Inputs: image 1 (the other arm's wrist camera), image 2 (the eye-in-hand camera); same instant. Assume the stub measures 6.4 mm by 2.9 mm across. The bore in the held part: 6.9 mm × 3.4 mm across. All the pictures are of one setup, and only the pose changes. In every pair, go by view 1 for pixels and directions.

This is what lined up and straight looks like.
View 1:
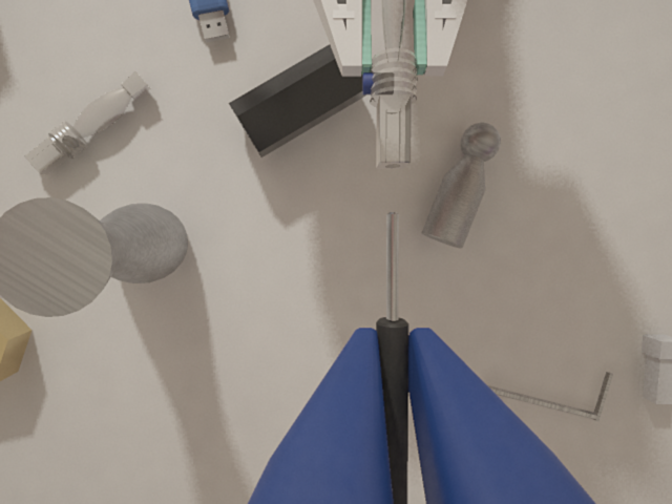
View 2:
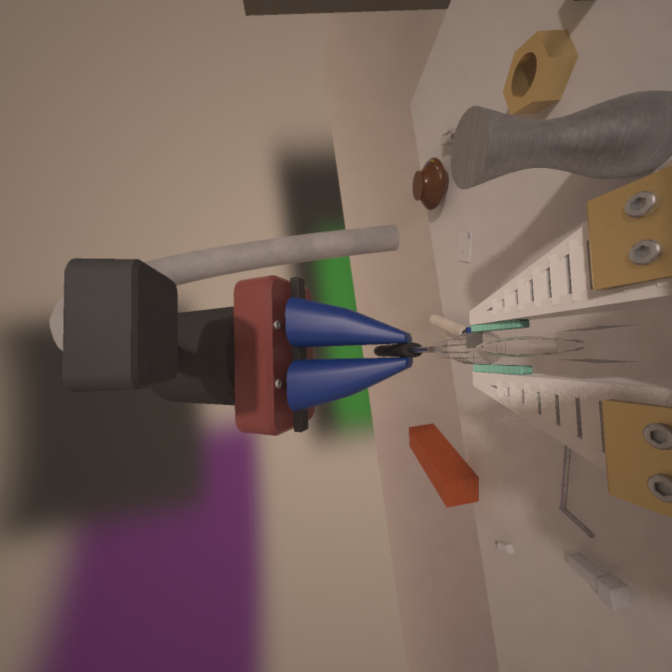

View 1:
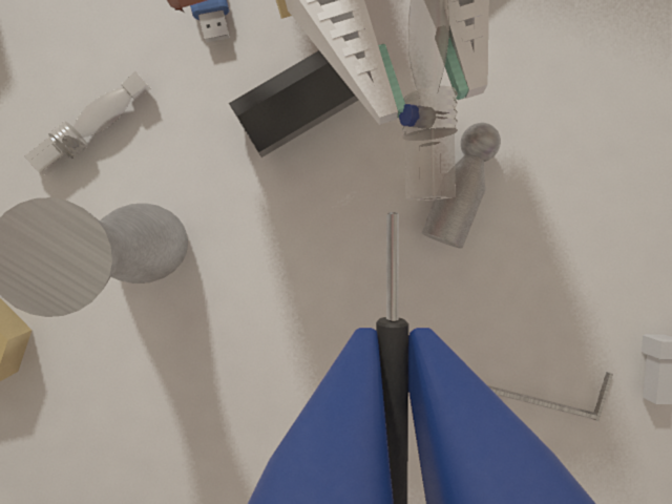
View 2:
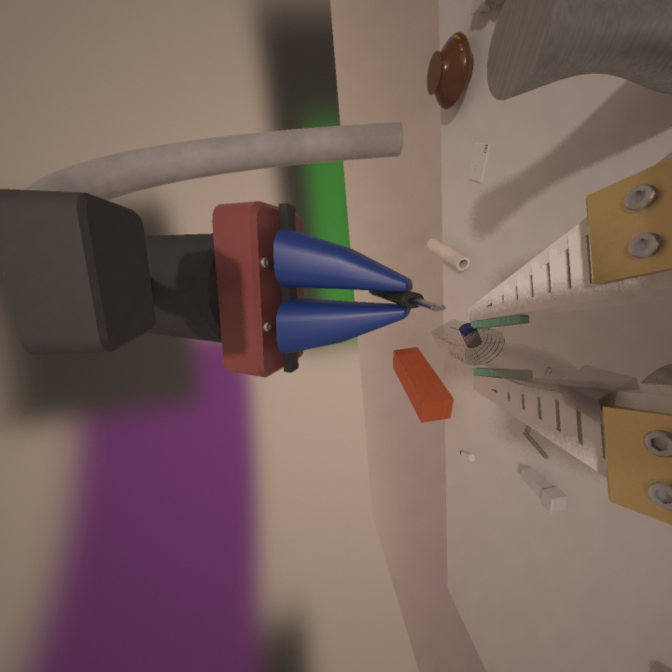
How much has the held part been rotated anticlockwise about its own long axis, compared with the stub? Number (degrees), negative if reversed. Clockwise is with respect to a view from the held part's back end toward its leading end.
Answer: 29.1

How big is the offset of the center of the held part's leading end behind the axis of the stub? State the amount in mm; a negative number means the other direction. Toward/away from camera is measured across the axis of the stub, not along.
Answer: 3.2

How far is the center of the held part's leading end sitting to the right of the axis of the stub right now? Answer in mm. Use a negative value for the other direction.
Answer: 8.8

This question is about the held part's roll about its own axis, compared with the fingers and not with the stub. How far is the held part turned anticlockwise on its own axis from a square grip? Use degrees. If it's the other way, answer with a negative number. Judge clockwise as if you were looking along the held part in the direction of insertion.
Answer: 29.4

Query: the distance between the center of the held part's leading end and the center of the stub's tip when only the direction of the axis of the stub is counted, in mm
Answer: 3.4
